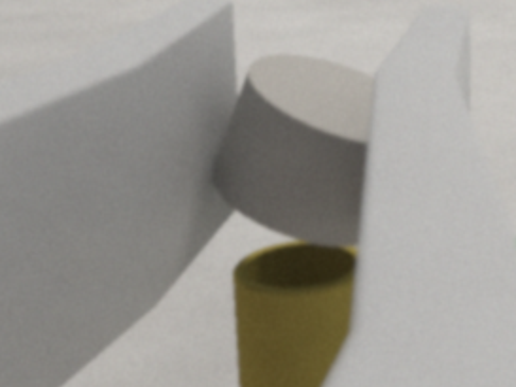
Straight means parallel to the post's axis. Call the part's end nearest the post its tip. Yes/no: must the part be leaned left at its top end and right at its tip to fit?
yes
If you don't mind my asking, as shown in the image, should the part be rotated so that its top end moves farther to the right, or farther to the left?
Its top end should move 21° farther to the left.
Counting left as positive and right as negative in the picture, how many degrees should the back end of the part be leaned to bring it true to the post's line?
21°
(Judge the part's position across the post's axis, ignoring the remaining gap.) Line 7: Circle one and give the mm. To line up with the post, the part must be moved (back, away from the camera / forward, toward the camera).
Back, away from the camera, 1.8 mm
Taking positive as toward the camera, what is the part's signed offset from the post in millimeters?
+1.8 mm
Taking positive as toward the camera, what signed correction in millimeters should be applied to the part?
-1.8 mm
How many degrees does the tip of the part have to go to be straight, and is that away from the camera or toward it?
7°, toward the camera
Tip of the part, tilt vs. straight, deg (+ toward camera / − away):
-7°
